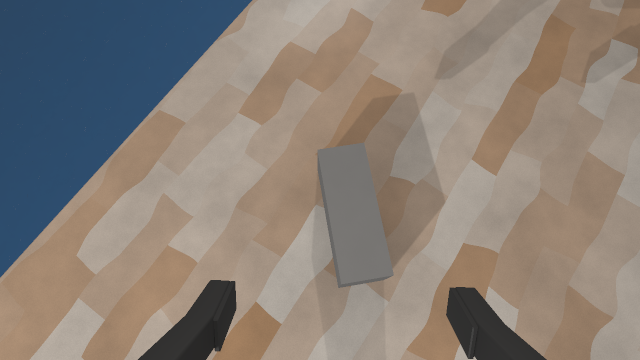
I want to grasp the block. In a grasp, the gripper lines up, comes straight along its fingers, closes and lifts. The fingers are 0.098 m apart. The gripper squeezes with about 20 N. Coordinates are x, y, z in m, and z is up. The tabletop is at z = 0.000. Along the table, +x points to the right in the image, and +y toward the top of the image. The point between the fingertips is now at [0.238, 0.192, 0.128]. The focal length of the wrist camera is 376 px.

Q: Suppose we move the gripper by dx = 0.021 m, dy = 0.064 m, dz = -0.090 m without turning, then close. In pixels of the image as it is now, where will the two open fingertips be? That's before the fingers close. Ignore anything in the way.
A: [295, 210] and [427, 214]

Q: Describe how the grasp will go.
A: It's held firmly, and lifts cleanly.

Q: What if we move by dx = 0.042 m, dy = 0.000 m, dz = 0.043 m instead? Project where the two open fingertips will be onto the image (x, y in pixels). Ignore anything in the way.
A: [329, 290] and [605, 297]

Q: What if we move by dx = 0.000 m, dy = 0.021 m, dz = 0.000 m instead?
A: [239, 249] and [442, 255]
